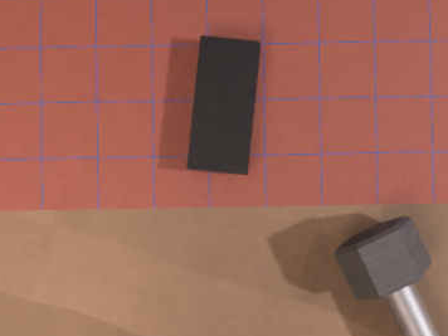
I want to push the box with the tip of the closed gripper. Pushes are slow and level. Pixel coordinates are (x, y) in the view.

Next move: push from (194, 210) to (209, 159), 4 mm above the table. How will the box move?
It slides along with almost no turn.
